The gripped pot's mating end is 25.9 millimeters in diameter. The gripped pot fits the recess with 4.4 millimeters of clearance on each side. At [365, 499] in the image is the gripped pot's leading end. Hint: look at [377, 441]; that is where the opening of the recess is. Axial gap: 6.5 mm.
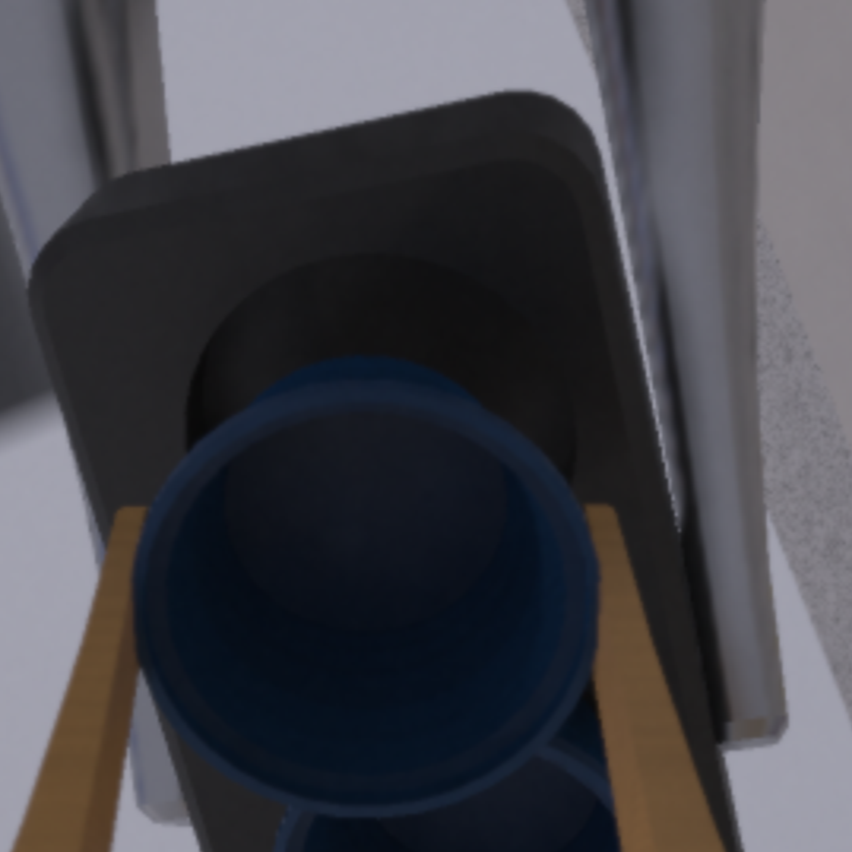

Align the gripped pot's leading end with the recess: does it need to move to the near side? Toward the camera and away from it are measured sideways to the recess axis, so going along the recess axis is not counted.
yes
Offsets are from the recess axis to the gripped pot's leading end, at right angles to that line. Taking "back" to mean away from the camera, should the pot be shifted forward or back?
forward
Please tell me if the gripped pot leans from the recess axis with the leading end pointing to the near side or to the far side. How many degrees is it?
4° to the far side
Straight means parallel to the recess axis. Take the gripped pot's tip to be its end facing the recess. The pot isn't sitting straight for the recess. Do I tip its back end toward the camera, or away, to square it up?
Away
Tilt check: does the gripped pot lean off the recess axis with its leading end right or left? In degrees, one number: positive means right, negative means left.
-6
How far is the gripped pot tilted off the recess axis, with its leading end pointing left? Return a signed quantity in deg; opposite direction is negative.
6
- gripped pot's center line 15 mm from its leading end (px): [365, 575]
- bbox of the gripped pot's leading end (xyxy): [214, 356, 516, 635]
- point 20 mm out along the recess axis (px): [351, 543]
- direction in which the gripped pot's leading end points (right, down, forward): [0.02, -0.32, 0.95]
